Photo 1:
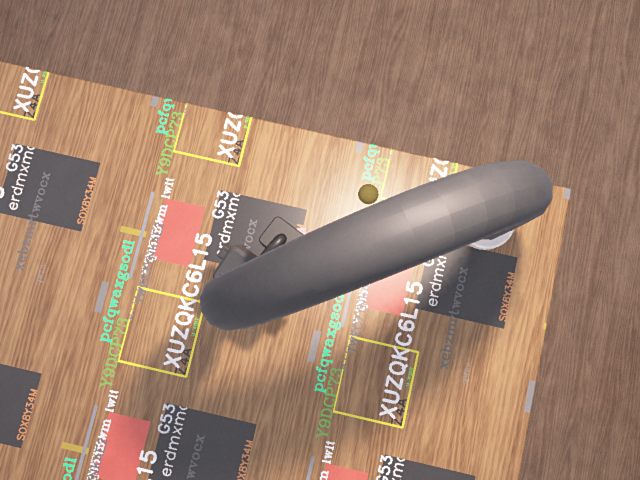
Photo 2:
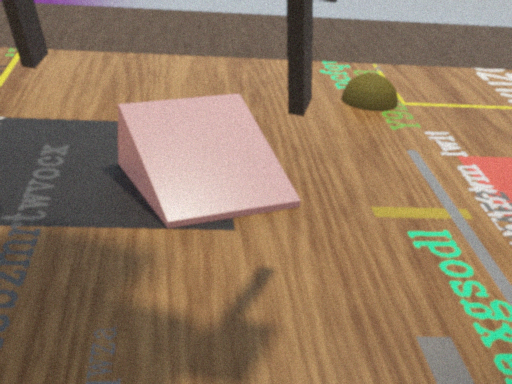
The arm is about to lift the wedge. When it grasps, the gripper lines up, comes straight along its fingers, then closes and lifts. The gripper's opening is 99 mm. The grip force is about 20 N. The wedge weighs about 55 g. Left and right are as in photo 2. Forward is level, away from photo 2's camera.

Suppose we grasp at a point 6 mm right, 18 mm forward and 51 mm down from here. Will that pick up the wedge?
No
